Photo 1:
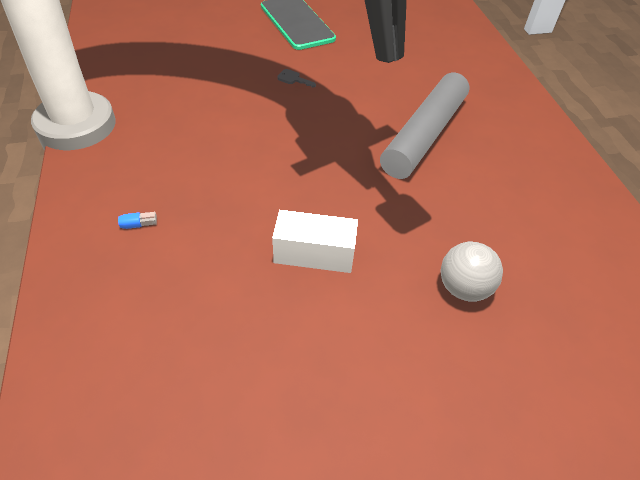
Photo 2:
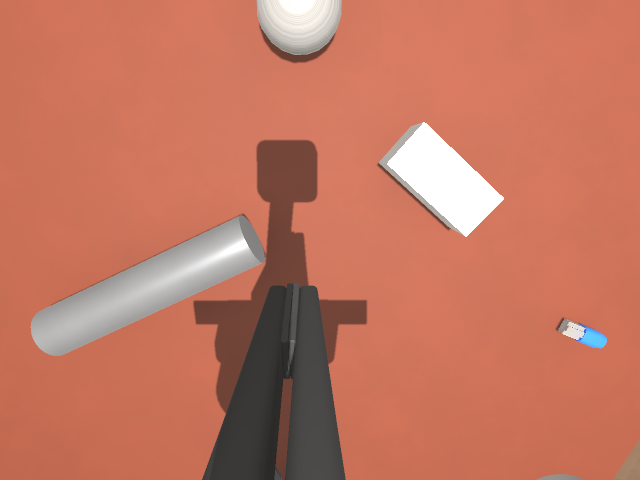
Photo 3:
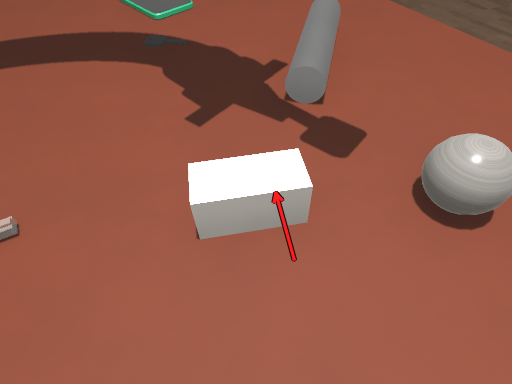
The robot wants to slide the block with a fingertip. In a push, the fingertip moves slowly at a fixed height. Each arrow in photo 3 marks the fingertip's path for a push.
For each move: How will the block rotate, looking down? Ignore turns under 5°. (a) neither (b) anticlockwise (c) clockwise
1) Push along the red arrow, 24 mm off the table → b
